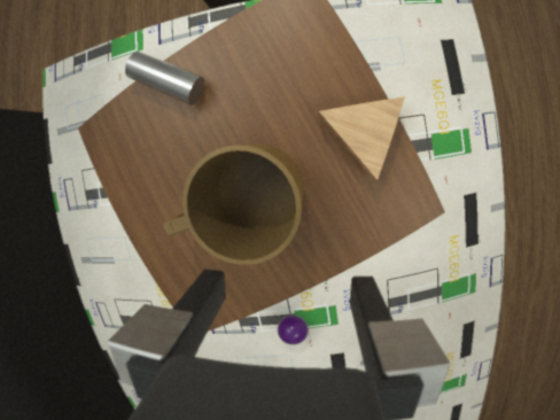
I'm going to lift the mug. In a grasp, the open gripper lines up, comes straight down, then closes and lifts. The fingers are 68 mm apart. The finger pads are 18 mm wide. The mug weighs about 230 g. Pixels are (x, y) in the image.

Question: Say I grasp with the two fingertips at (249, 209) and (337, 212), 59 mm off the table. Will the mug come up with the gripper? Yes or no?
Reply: Yes
